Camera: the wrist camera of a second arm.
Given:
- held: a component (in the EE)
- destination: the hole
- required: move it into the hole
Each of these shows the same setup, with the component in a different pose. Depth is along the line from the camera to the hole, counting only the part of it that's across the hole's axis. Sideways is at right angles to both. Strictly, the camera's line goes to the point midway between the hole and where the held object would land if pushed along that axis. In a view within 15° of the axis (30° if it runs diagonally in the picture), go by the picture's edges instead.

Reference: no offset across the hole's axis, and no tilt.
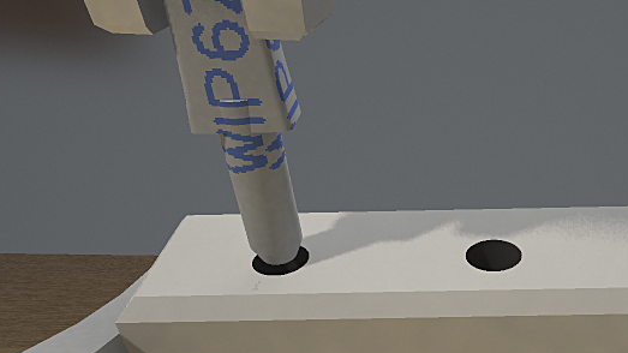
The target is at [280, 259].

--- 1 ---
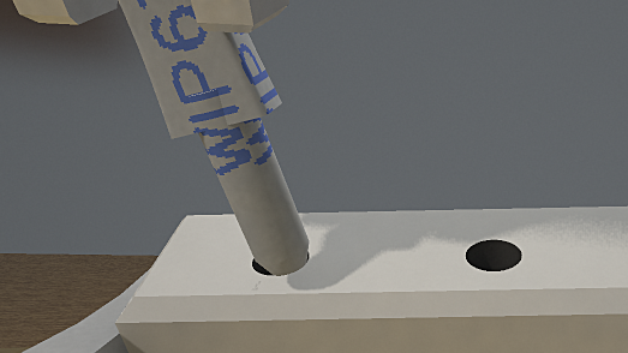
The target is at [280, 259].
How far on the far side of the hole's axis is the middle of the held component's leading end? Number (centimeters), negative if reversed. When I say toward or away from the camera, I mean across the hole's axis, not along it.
-0.53
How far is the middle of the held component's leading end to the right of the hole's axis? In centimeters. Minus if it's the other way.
0.07
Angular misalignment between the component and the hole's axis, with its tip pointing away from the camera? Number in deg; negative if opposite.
-12
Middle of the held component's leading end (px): [289, 267]
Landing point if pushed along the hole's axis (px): [293, 285]
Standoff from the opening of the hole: 0.23 cm

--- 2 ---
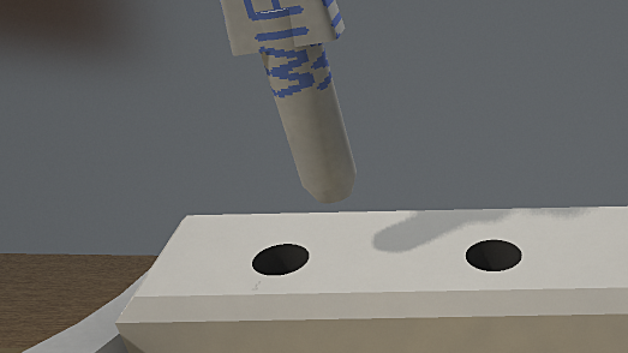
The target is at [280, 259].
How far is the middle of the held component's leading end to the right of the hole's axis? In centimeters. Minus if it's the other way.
0.67
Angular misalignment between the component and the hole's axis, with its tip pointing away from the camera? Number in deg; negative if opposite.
-5
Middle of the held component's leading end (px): [334, 194]
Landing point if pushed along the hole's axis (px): [345, 257]
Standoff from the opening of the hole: 0.77 cm

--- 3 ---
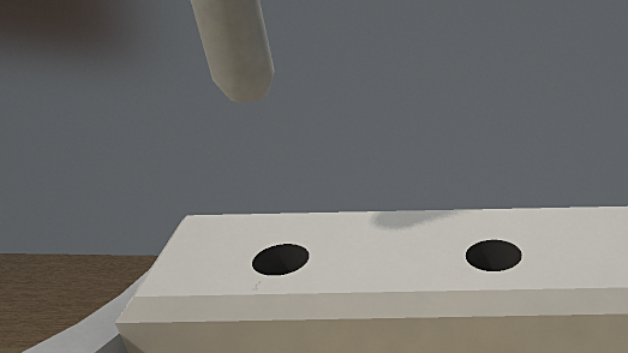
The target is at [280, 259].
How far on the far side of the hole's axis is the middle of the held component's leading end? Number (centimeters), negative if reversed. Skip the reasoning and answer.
0.11
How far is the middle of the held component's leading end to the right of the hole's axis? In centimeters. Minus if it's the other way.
0.07
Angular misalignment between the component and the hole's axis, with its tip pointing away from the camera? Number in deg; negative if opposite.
2
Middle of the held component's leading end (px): [248, 94]
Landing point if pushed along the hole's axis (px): [285, 252]
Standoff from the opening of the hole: 1.77 cm

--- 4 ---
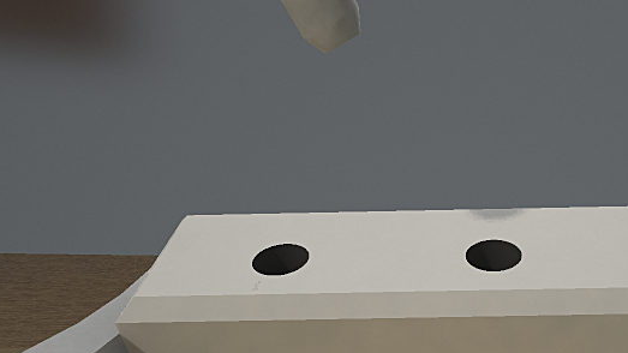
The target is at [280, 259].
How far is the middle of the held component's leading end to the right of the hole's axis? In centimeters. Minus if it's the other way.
0.97
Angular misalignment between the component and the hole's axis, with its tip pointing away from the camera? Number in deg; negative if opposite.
-18
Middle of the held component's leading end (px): [343, 43]
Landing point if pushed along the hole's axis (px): [372, 253]
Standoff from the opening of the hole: 2.23 cm

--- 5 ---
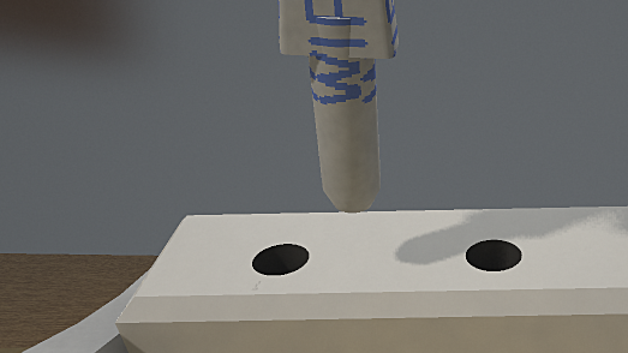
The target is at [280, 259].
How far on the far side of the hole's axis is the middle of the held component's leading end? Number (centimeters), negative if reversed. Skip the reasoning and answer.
-0.47
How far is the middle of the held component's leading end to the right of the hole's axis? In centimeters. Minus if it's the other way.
0.83
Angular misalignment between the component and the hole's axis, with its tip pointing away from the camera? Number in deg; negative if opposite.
2
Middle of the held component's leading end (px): [353, 203]
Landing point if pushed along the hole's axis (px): [363, 269]
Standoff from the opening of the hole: 0.80 cm

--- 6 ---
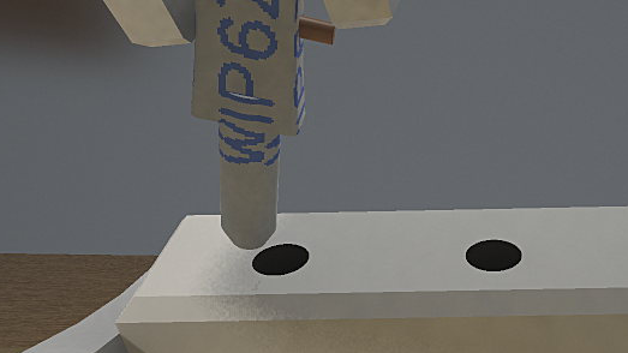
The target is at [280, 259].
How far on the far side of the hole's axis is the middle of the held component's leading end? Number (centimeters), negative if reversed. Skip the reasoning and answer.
0.18
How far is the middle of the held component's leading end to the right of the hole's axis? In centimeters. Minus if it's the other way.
-0.27
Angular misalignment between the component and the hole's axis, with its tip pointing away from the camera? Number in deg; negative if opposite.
11
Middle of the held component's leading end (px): [248, 238]
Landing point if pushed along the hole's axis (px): [253, 256]
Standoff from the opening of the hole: 0.23 cm
